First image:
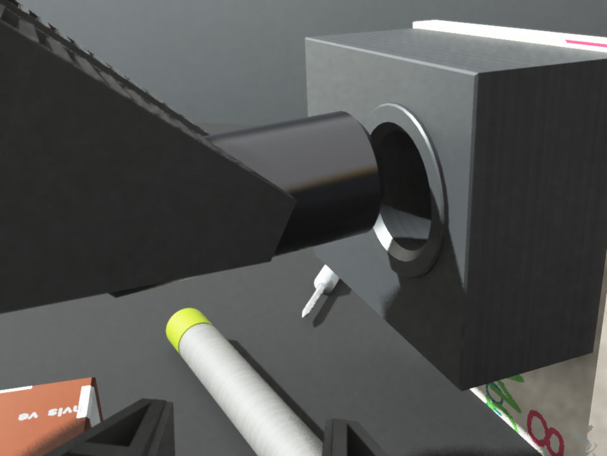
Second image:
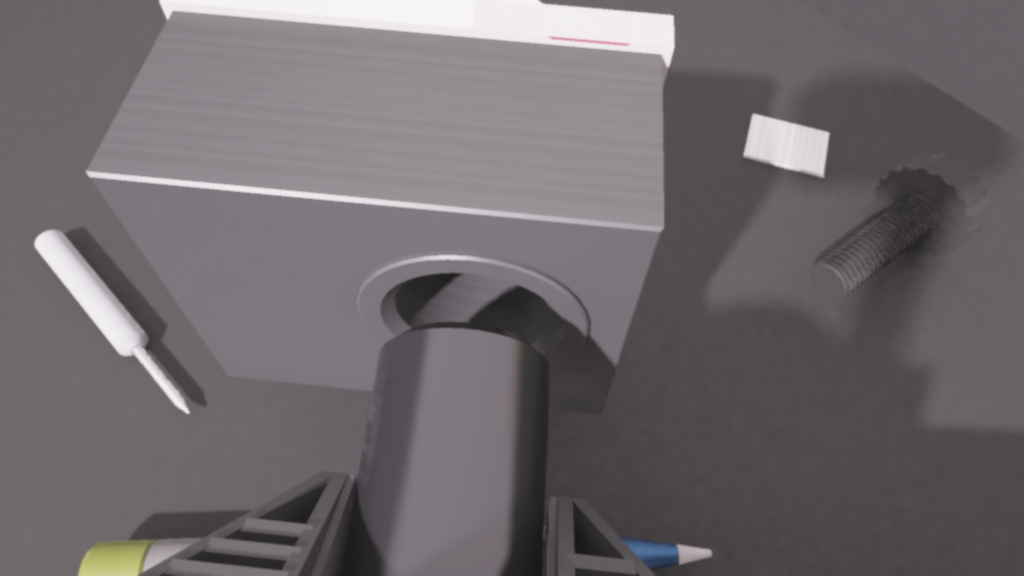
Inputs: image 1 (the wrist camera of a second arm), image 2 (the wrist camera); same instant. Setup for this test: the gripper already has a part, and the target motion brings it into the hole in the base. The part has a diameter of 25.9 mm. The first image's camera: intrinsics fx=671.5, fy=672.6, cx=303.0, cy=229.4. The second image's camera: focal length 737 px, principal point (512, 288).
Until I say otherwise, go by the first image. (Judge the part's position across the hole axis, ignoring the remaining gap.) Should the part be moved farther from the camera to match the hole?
Yes
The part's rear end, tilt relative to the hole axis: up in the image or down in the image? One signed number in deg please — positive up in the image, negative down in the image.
-3
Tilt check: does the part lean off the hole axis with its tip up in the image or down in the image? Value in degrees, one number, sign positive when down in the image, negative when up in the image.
-3
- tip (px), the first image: (357, 171)
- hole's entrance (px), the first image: (393, 192)
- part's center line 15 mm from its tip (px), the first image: (292, 185)
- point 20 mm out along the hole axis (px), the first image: (308, 207)
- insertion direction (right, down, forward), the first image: [0.93, -0.17, 0.33]
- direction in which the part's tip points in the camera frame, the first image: [0.91, -0.23, 0.34]
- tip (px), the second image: (466, 354)
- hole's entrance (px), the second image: (472, 324)
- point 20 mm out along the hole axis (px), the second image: (455, 439)
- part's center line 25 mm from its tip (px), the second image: (448, 523)
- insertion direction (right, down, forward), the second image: [0.10, -0.84, 0.53]
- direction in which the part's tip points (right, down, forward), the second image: [0.07, -0.87, 0.49]
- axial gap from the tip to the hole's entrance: 8.8 mm
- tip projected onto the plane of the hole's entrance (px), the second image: (473, 305)
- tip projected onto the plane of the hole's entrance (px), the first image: (394, 165)
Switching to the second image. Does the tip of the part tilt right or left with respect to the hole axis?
left
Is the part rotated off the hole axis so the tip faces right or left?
left
